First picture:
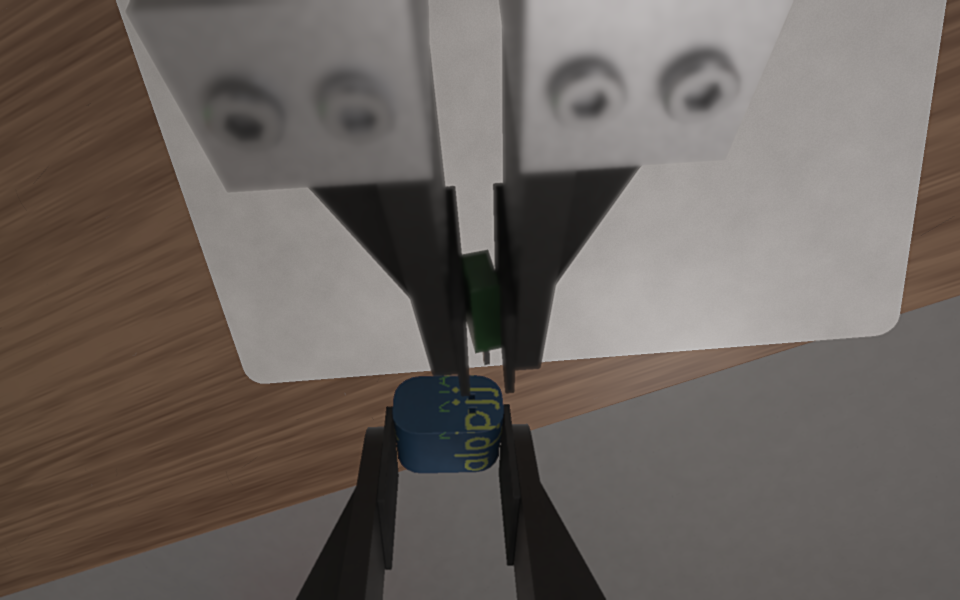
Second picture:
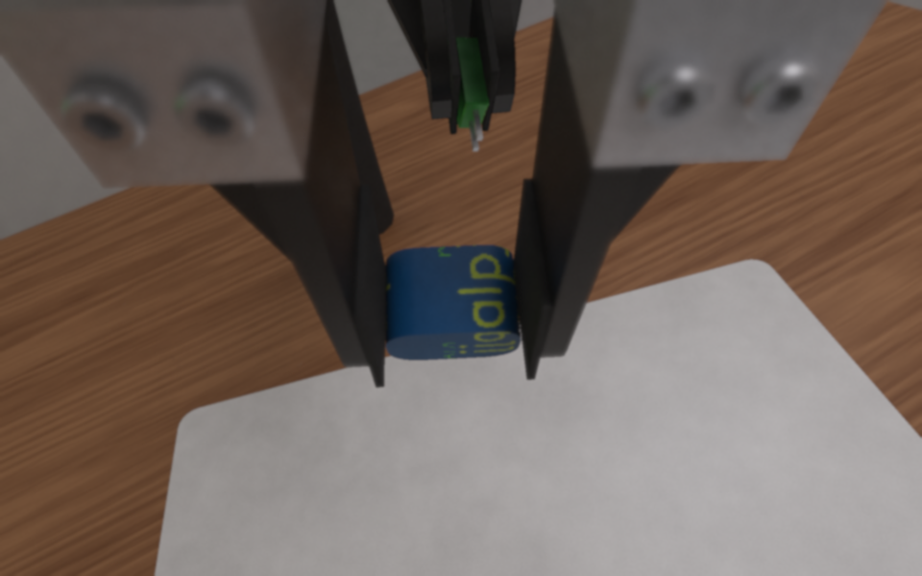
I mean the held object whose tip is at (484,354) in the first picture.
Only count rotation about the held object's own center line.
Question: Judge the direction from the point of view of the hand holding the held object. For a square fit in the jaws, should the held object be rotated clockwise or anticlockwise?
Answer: clockwise
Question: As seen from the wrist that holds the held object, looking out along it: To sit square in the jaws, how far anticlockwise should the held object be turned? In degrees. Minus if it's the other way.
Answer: -10
